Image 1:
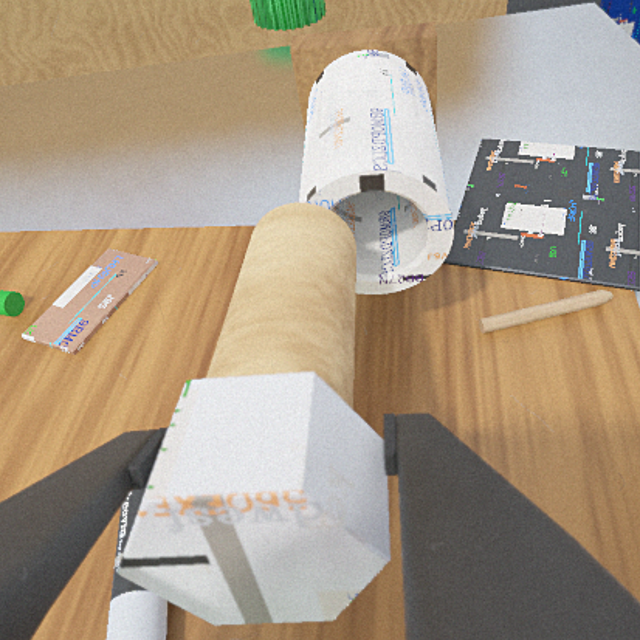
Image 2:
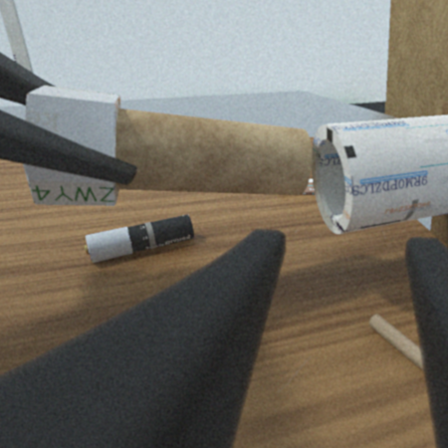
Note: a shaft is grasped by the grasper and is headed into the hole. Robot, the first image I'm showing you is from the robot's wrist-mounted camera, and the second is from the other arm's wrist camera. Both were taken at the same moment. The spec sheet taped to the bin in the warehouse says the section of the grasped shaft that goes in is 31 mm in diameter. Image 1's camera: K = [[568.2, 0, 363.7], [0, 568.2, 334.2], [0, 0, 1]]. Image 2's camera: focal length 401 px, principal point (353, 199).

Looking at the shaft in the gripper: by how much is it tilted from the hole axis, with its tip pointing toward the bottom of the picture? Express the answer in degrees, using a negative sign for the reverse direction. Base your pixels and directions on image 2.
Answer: 10
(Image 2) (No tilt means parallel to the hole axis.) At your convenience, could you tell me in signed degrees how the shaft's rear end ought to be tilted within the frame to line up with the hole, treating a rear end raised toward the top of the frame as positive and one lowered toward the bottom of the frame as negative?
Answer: -10°
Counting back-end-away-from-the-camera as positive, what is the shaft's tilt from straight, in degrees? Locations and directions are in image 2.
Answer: -3 degrees
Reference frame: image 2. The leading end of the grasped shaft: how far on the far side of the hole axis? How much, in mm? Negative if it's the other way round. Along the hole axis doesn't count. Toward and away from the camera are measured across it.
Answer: 18.8
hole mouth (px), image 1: (375, 238)
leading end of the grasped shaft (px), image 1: (303, 251)
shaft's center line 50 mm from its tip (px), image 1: (284, 366)
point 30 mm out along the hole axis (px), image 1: (378, 311)
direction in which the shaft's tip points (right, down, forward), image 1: [0.00, -0.63, 0.78]
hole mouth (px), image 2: (329, 180)
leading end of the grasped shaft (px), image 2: (300, 162)
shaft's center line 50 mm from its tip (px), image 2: (183, 153)
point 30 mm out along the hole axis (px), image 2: (259, 189)
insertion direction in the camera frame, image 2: [0.91, -0.14, 0.39]
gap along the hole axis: 6.4 mm
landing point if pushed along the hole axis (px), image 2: (313, 160)
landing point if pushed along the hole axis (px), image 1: (304, 237)
